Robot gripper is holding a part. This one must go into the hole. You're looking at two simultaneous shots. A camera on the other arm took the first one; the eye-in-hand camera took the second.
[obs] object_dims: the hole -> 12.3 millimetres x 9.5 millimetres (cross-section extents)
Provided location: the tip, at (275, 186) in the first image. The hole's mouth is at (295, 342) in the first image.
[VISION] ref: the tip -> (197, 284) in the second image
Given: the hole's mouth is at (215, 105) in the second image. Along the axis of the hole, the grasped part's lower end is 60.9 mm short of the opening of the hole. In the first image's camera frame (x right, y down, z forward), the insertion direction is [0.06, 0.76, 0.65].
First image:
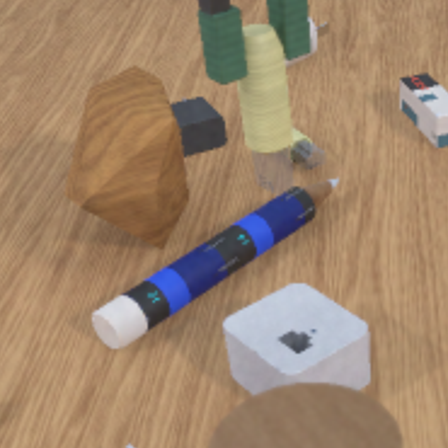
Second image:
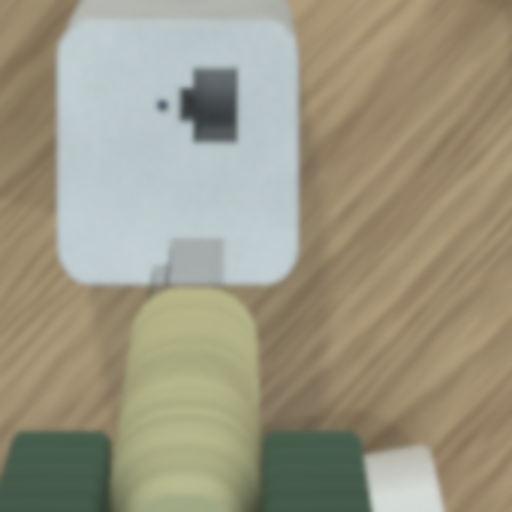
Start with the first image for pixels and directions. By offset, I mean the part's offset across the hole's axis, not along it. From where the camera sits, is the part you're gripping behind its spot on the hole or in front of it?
Behind
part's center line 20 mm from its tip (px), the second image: (192, 370)
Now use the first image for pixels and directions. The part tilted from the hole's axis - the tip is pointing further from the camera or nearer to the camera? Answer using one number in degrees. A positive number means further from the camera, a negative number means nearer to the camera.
-1
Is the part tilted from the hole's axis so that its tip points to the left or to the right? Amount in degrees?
right, 1°
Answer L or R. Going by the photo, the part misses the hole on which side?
L
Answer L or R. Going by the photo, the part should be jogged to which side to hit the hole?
R
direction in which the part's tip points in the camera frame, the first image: [0.08, 0.77, 0.63]
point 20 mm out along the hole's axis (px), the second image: (213, 145)
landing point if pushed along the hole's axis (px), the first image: (291, 336)
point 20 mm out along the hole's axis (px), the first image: (290, 296)
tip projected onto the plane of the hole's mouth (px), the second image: (207, 126)
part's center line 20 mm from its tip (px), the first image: (267, 128)
